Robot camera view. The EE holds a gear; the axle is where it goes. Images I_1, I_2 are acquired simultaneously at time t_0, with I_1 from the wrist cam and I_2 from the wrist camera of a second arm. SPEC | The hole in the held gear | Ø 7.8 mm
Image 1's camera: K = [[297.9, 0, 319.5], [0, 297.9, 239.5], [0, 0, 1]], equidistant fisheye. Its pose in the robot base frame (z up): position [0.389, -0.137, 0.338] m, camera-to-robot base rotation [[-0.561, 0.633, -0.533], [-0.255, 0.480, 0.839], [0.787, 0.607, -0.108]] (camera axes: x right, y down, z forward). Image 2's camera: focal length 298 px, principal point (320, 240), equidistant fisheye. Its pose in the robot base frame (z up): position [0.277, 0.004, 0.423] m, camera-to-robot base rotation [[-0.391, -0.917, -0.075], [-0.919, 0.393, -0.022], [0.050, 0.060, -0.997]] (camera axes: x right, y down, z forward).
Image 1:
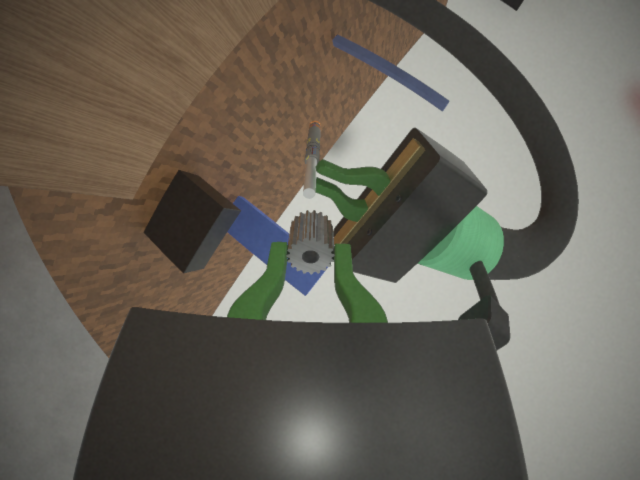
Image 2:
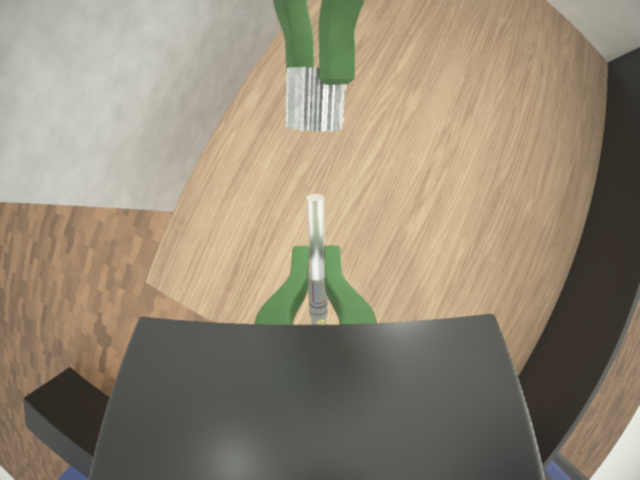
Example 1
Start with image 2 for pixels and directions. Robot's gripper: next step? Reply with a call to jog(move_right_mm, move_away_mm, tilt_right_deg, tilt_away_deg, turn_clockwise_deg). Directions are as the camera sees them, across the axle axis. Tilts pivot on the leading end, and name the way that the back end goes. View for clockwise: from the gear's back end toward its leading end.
jog(-0.4, 2.7, -4, -1, 0)
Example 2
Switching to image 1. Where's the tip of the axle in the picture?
(309, 193)
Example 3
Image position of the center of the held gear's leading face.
(311, 227)
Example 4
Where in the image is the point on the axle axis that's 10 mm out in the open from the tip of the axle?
(308, 203)
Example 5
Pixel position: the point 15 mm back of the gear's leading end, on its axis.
(310, 246)
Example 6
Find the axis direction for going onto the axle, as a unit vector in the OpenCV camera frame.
[0.02, -0.66, 0.75]
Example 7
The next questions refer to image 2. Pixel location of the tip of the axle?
(315, 197)
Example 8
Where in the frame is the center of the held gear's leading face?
(314, 126)
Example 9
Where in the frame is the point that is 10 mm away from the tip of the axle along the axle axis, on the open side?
(314, 174)
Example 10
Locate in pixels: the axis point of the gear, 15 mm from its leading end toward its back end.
(315, 87)
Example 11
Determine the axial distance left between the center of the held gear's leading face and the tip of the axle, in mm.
30.4
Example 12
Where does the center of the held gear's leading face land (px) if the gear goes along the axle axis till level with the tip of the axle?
(316, 200)
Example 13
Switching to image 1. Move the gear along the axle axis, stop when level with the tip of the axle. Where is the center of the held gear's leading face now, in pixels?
(313, 194)
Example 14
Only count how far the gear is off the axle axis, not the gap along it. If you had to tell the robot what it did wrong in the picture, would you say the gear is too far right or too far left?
I'd say it's too far right.
